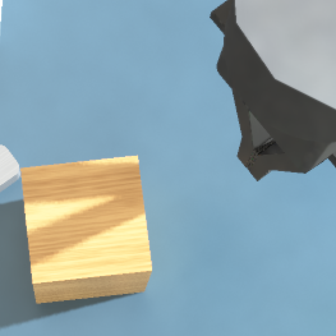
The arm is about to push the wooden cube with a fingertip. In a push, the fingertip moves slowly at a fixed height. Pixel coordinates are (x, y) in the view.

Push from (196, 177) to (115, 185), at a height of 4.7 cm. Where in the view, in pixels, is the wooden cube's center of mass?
(85, 232)

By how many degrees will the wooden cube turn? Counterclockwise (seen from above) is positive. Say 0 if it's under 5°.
21
